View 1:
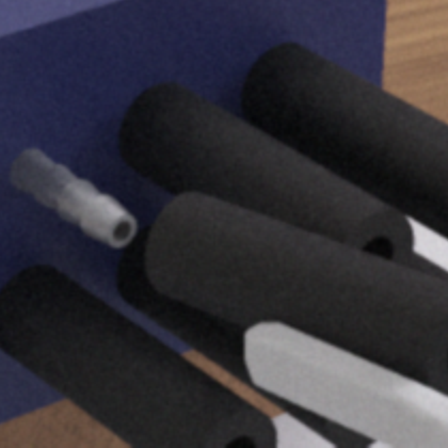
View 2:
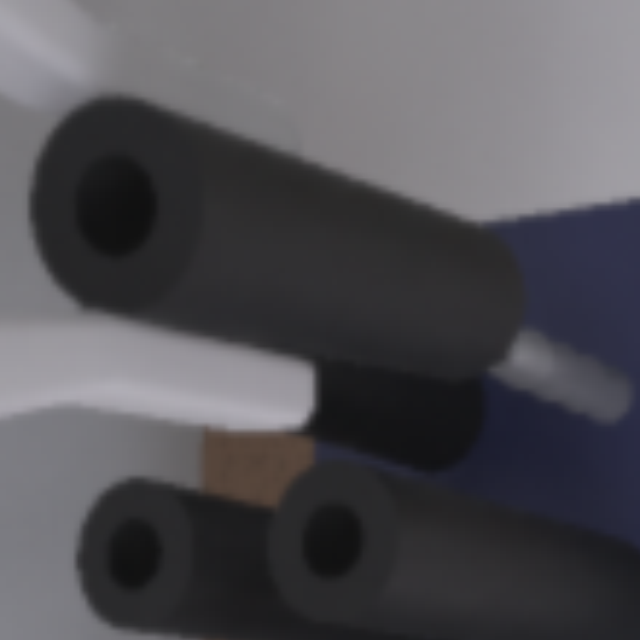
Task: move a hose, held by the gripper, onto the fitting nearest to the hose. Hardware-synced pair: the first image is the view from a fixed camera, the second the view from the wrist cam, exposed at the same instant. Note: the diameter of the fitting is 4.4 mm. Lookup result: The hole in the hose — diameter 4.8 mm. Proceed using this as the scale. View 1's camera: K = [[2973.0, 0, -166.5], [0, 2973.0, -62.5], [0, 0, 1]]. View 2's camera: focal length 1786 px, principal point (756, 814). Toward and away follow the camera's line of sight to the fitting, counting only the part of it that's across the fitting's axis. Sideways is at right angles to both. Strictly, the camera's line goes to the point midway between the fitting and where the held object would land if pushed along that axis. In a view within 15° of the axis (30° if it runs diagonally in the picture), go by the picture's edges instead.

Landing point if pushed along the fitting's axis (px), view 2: (536, 336)
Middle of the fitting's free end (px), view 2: (497, 347)
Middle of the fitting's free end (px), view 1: (122, 231)
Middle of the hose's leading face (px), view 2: (458, 301)
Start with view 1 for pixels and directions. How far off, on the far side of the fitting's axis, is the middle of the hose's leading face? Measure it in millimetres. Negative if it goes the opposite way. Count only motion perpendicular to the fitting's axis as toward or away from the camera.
-2.5
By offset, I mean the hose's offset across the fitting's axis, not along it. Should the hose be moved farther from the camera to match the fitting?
Yes
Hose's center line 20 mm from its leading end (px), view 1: (344, 305)
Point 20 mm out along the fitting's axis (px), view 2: (314, 269)
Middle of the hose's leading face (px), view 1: (181, 243)
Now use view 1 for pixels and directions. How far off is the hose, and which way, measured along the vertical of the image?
2.1 mm toward the top
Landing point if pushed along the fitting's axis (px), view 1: (118, 202)
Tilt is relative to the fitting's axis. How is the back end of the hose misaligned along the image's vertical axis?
Tilted up
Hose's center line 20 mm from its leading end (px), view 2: (279, 251)
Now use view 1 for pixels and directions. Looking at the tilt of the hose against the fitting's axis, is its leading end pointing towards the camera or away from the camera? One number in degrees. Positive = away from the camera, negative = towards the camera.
-2
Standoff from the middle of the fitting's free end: 9.6 mm
